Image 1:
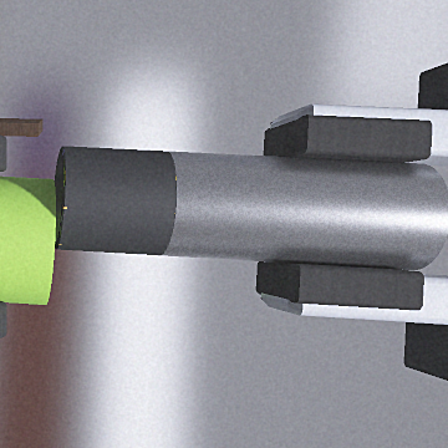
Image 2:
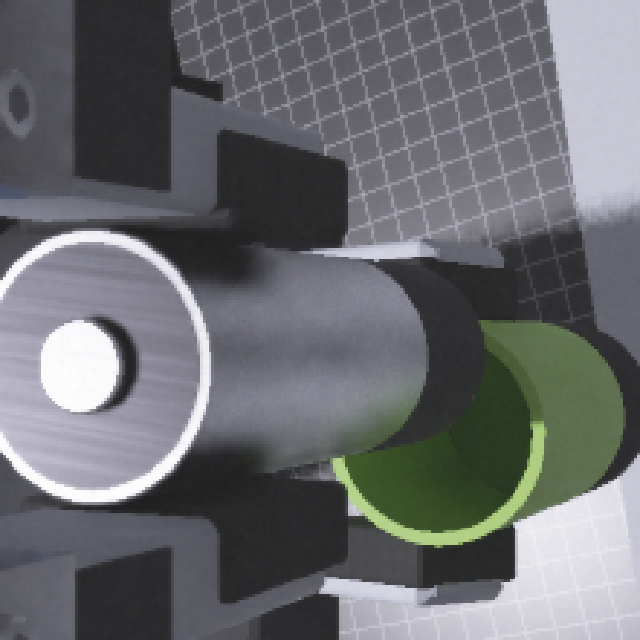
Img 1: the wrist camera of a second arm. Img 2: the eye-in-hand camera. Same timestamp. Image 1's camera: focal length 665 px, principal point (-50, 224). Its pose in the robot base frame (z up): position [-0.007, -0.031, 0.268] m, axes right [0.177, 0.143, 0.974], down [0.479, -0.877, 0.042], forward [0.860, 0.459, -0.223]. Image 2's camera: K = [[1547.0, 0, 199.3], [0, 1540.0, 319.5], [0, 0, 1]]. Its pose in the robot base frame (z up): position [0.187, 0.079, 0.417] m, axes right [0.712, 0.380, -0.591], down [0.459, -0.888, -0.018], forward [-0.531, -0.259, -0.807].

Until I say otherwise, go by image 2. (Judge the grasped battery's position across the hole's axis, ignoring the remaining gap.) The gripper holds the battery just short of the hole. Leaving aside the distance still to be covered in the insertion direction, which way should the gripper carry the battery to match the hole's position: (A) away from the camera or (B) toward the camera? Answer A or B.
B
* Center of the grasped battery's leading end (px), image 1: (57, 197)
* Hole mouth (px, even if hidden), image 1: (48, 241)
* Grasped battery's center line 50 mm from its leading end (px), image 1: (311, 211)
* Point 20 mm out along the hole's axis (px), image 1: (146, 247)
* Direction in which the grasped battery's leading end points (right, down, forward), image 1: [-1.00, -0.06, 0.06]
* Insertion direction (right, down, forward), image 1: [-1.00, -0.06, 0.06]
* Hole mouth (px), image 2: (432, 432)
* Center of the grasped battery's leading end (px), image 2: (398, 353)
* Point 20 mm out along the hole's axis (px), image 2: (371, 443)
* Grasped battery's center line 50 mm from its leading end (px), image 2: (205, 361)
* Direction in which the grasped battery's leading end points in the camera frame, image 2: [0.45, 0.01, 0.89]
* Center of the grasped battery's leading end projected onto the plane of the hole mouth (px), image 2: (400, 353)
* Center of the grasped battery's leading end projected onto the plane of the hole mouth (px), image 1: (53, 197)
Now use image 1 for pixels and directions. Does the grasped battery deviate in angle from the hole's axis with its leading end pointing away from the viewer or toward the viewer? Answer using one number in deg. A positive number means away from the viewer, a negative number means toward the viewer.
0
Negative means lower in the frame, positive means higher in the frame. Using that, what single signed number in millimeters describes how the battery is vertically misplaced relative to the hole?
+9.1 mm
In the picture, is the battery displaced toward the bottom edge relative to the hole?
No
